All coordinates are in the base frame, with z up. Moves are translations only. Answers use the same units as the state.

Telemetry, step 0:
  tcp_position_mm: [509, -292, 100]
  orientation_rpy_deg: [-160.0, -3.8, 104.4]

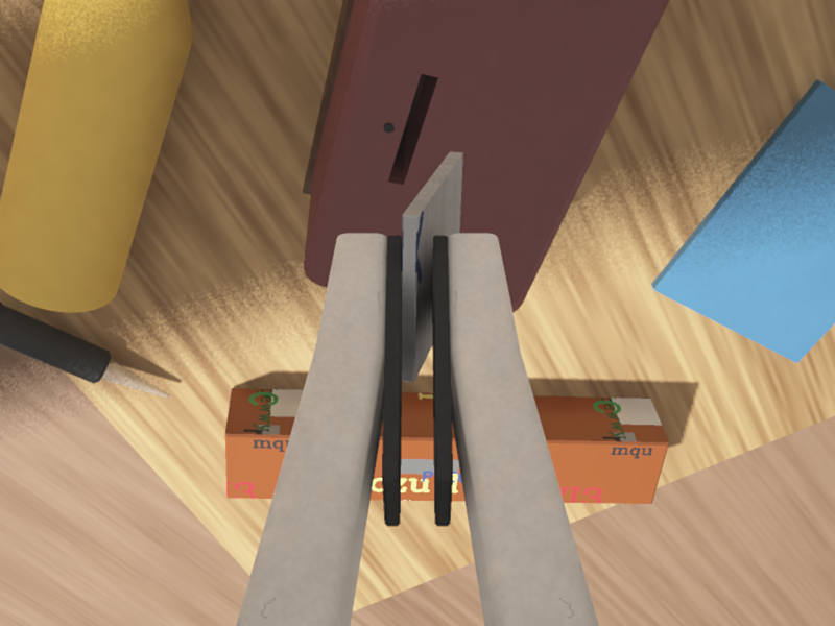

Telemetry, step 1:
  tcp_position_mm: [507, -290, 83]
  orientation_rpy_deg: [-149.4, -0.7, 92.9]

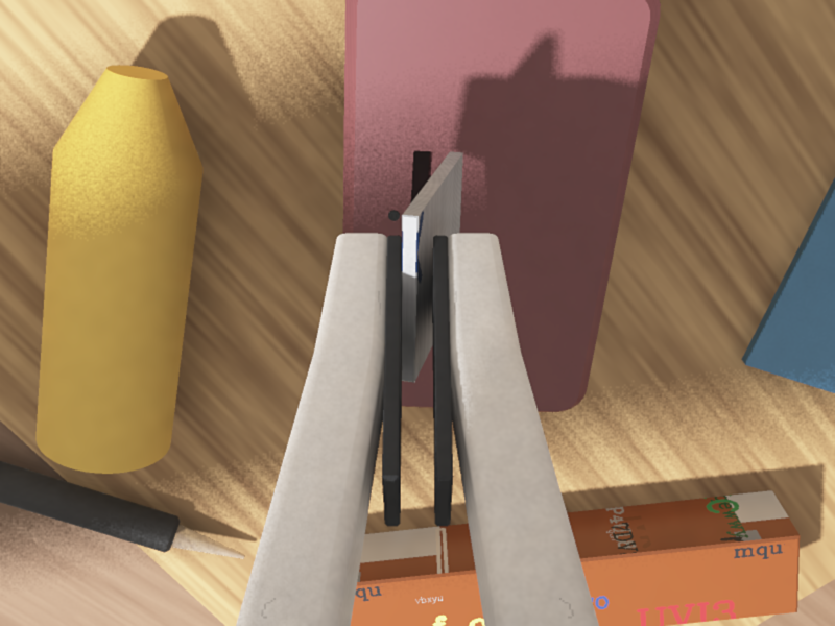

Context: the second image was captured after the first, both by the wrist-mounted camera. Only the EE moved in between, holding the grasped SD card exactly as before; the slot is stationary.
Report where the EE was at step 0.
[509, -292, 100]

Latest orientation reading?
[-149.4, -0.7, 92.9]

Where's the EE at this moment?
[507, -290, 83]
